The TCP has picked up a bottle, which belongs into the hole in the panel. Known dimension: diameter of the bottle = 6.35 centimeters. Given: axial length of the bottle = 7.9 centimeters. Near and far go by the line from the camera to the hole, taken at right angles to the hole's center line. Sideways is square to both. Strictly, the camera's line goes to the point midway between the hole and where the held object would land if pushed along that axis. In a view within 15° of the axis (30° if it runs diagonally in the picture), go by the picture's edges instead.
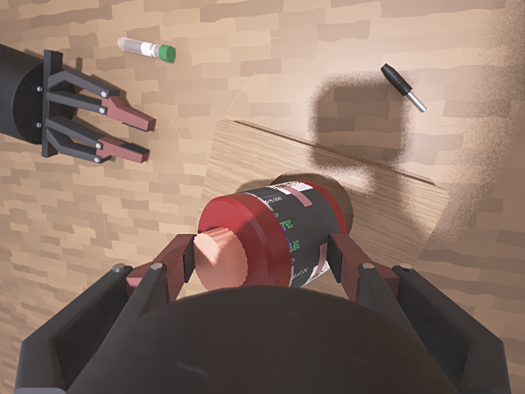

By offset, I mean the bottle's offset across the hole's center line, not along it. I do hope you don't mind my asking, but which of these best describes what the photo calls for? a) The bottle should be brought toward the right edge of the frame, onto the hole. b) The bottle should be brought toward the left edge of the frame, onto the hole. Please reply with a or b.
b
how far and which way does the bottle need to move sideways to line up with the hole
5.1 mm left
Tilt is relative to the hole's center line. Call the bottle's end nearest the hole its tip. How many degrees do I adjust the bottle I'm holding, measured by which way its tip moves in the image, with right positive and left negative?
-25°
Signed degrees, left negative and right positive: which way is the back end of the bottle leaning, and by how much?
-25°
